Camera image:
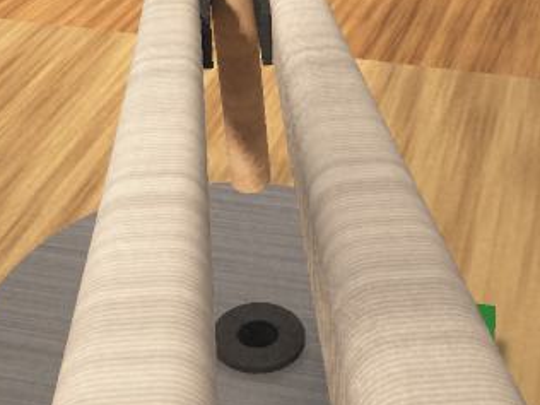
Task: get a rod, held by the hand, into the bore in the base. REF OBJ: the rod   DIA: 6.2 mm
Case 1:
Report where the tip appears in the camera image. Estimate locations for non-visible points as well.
[250, 180]
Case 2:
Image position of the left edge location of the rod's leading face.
[233, 181]
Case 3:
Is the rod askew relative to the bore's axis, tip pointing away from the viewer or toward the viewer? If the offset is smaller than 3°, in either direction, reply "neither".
away
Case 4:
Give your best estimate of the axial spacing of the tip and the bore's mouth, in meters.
0.0308 m
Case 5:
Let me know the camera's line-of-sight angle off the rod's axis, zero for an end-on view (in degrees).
45°
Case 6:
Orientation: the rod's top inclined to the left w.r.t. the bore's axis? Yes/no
yes
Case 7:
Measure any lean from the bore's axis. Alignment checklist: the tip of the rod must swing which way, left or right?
left
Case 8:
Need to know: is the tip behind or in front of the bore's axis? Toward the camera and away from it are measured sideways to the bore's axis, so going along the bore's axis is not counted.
in front
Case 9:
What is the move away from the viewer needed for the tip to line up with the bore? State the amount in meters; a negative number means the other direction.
0.0038
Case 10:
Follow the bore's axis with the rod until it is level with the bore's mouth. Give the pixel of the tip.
[258, 348]
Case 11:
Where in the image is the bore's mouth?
[258, 331]
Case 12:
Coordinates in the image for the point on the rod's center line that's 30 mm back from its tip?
[234, 23]
